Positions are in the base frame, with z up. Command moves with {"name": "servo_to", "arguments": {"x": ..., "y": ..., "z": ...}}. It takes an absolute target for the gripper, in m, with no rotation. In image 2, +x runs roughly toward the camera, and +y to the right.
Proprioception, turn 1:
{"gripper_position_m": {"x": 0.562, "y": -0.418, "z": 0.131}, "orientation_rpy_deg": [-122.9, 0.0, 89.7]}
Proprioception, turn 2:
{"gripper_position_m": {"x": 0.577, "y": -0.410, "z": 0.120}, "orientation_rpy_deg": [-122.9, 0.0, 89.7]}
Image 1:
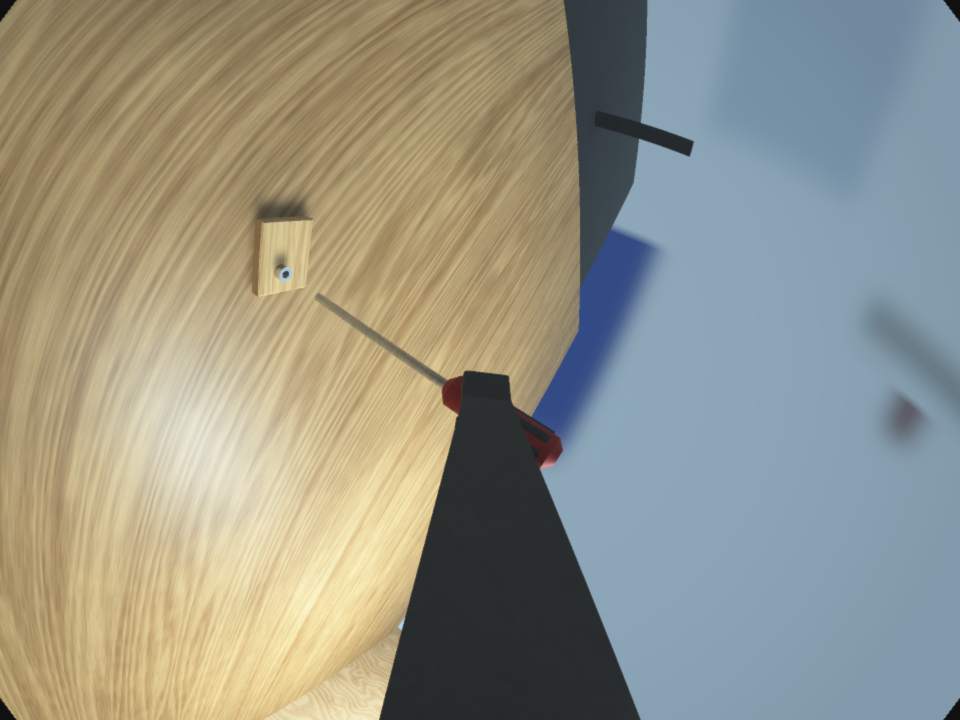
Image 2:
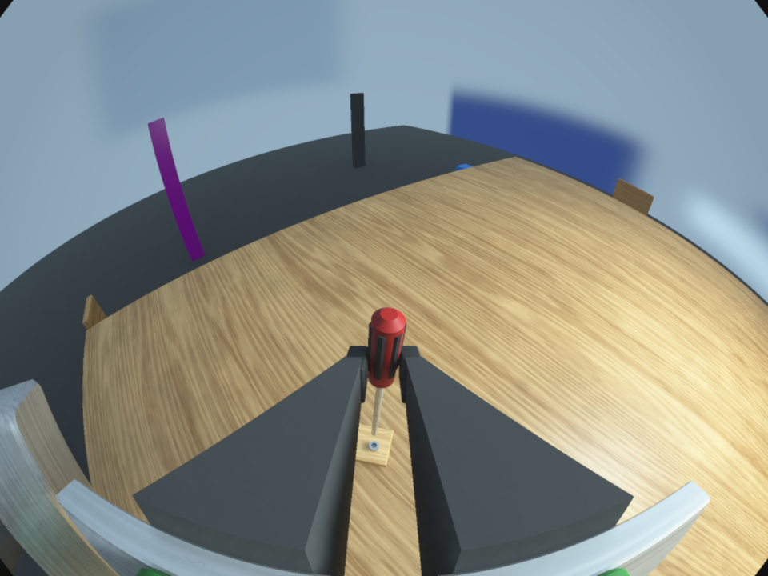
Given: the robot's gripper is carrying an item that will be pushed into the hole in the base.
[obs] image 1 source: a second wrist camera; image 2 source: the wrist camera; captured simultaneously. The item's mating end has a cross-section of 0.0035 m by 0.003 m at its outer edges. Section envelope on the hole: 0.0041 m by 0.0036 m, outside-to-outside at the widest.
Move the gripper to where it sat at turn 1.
{"name": "servo_to", "arguments": {"x": 0.562, "y": -0.418, "z": 0.131}}
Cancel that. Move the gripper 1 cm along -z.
{"name": "servo_to", "arguments": {"x": 0.577, "y": -0.410, "z": 0.110}}
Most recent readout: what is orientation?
[-122.9, 0.0, 89.7]
